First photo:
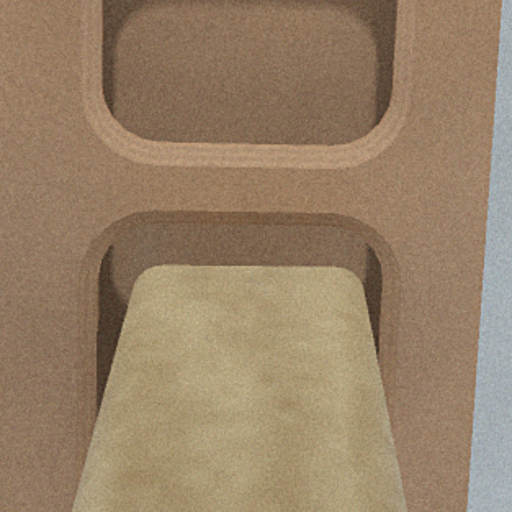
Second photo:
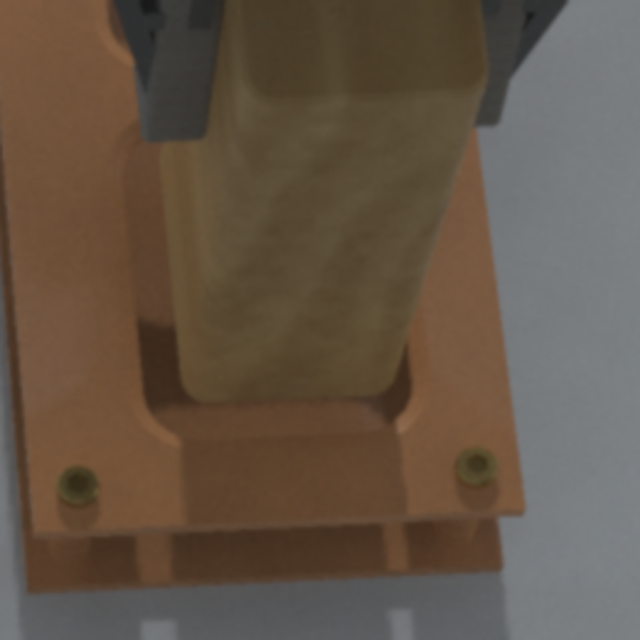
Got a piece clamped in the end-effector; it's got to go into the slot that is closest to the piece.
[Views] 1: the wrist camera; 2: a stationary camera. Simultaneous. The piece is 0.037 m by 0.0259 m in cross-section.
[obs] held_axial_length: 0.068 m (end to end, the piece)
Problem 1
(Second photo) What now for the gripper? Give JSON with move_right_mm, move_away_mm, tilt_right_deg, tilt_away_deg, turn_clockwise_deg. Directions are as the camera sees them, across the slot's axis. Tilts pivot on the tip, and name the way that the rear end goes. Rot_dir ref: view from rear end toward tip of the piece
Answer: {"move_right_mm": -0.9, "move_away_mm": -0.3, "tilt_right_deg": 0, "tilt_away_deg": 0, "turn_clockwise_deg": 0}
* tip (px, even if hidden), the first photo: (244, 416)
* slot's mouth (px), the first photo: (237, 408)
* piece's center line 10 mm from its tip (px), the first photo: (242, 479)
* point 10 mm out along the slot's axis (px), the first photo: (233, 469)
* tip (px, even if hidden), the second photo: (275, 267)
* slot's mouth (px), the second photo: (266, 273)
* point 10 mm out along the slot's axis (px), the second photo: (276, 232)
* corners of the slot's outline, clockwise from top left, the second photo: (119, 125), (381, 113), (419, 426), (148, 439)
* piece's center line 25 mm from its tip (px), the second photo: (301, 159)
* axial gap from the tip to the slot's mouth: 1 mm
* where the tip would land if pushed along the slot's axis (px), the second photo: (274, 273)
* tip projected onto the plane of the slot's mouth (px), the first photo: (245, 408)
